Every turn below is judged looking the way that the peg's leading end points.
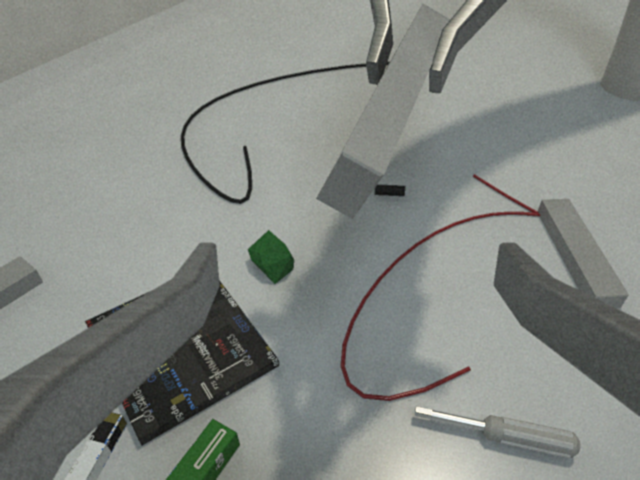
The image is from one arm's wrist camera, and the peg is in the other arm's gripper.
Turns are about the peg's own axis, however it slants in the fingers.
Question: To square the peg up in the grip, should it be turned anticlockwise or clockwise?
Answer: Clockwise

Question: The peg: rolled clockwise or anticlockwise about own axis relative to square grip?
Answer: Anticlockwise
